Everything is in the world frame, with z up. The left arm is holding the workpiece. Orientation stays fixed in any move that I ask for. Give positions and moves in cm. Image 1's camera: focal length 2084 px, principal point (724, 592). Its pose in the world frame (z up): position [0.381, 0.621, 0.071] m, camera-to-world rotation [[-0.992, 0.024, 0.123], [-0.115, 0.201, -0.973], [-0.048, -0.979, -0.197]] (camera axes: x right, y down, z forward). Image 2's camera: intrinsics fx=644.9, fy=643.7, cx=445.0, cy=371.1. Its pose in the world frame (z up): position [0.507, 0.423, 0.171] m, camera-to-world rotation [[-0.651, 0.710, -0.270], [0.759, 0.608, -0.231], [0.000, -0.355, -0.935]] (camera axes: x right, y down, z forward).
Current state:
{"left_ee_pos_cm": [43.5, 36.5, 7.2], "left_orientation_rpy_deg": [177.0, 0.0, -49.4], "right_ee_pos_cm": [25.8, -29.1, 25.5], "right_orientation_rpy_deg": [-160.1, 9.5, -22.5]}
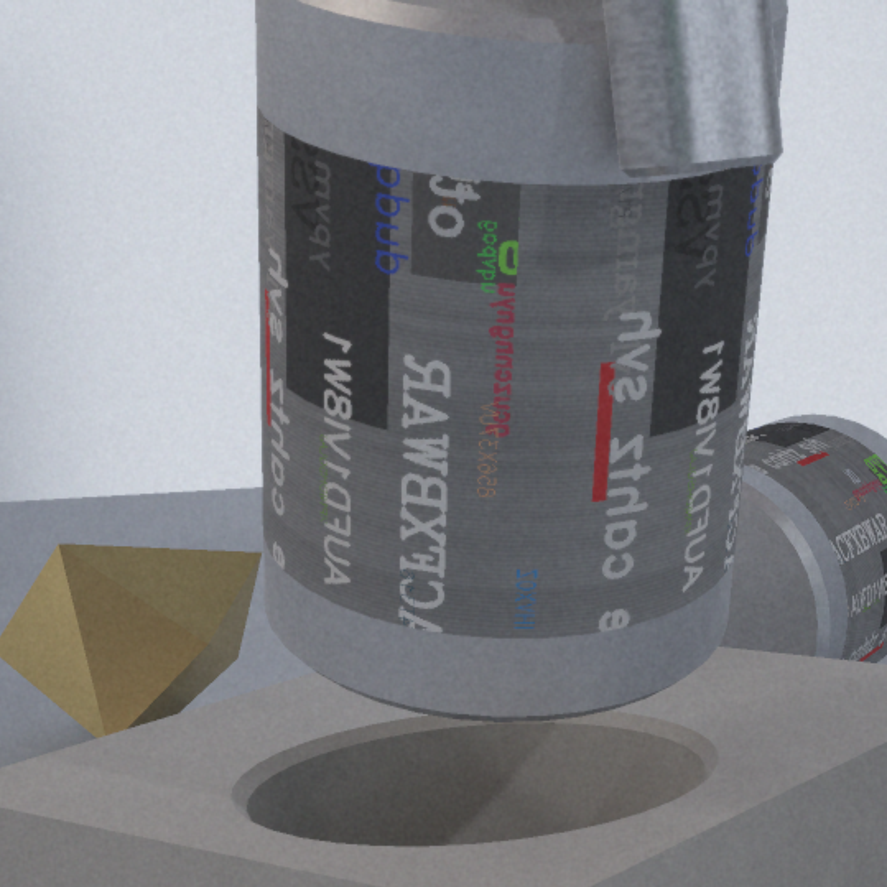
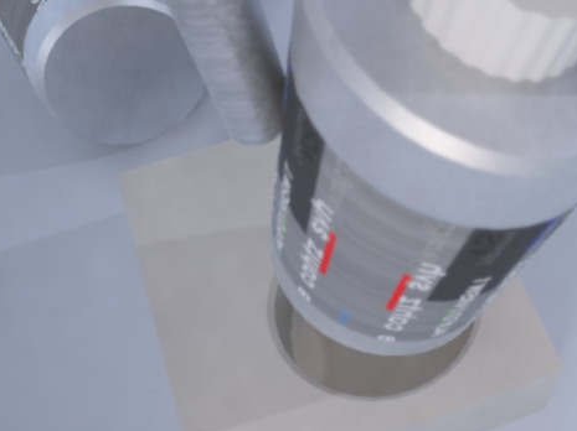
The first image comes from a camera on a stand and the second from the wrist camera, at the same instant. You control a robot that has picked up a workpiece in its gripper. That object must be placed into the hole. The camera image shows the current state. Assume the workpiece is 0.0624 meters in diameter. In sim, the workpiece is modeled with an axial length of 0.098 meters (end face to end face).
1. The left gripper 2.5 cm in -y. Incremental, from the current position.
[0.0, -2.5, 0.0]

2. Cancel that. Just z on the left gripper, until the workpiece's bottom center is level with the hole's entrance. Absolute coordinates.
[43.5, 36.5, 4.9]
